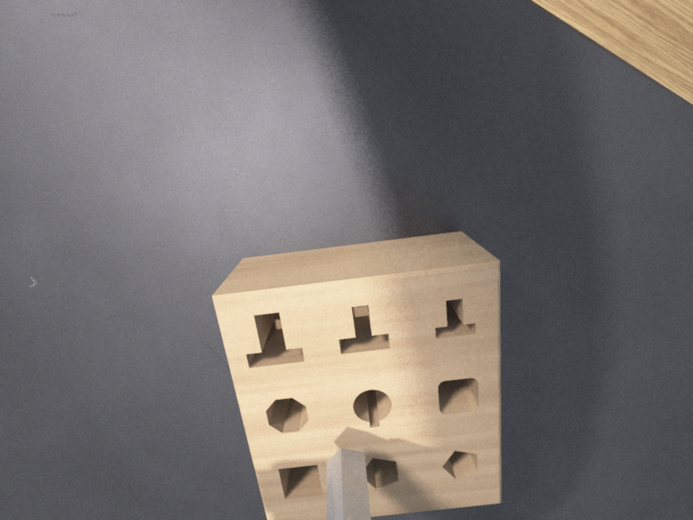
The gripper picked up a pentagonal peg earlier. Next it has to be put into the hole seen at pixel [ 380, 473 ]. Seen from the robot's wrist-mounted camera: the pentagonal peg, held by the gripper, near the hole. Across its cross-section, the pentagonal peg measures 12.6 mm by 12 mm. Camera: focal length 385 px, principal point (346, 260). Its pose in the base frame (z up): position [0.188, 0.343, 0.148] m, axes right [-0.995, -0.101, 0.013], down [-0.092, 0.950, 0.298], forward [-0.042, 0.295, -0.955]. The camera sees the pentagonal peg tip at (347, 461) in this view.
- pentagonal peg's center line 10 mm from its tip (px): (348, 491)
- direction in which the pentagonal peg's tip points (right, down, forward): [-0.04, -0.38, 0.92]
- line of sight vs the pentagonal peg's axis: 50.2°

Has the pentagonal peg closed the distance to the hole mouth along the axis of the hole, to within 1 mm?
no
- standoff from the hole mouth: 9 mm
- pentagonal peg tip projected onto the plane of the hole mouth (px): (347, 440)
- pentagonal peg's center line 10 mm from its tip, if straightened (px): (347, 488)

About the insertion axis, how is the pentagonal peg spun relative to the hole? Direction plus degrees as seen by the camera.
CW 6.7°

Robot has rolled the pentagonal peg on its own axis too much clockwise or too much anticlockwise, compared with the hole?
clockwise

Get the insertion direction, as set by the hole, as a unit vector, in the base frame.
[0.00, 0.00, -1.00]

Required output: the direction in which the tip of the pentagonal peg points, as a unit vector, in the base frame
[0.04, -0.09, -1.00]

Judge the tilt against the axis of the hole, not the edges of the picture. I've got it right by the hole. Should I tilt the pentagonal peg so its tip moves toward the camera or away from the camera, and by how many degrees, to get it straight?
Tip away from the camera, 5.3°

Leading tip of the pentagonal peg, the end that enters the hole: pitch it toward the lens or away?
Away

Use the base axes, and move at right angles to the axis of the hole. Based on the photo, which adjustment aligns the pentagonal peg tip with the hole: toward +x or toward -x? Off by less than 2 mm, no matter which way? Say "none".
-x

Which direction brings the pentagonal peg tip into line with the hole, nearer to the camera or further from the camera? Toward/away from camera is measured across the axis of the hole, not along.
further

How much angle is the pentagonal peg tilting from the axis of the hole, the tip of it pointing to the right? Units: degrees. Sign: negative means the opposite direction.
-1.3
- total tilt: 5.4°
